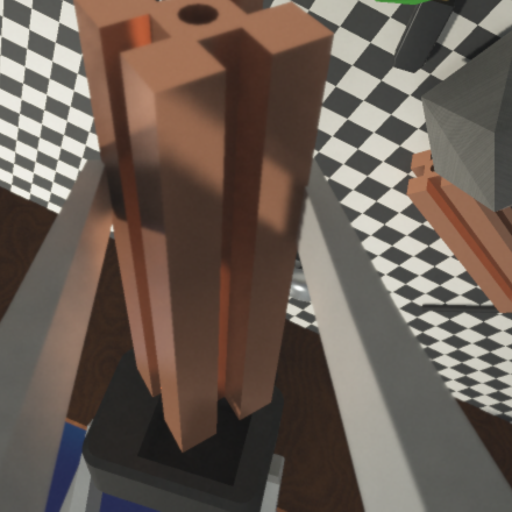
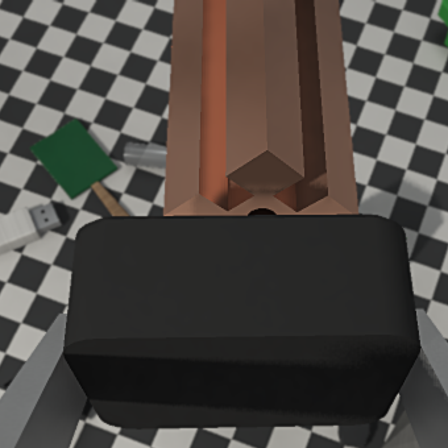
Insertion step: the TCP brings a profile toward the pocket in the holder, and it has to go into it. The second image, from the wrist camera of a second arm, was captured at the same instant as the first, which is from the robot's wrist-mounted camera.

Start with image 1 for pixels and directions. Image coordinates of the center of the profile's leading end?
[202, 384]
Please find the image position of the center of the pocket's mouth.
[199, 423]
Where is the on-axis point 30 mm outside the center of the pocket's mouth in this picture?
[198, 378]
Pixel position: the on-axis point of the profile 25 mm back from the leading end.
[202, 342]
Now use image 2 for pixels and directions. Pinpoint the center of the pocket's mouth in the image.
[265, 274]
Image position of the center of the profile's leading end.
[262, 217]
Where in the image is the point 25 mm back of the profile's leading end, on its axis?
[259, 128]
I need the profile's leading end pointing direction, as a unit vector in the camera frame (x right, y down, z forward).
[0.02, 0.91, -0.41]
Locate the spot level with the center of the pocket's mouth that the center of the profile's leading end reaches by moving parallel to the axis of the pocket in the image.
[264, 286]
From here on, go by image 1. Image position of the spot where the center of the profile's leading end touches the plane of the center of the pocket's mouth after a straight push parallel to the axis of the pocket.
[203, 409]
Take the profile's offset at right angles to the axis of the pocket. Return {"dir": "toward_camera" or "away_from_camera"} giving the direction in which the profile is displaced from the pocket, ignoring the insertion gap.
{"dir": "away_from_camera"}
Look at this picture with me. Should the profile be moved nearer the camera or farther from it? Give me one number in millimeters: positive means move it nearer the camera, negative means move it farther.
+4.5 mm
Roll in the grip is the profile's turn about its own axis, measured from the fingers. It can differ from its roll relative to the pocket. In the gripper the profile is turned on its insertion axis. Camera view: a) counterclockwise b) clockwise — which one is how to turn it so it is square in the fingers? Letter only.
b
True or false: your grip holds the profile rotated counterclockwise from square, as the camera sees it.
True
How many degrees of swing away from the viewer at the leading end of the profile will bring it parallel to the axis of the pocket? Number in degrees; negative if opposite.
-1
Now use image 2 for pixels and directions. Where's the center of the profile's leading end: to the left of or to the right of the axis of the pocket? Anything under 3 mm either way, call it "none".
none
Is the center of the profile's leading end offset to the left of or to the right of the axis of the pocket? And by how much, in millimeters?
0.4 mm left
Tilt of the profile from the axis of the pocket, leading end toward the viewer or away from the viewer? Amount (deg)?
0 degrees
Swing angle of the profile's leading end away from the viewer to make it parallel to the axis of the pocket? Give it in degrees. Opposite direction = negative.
0
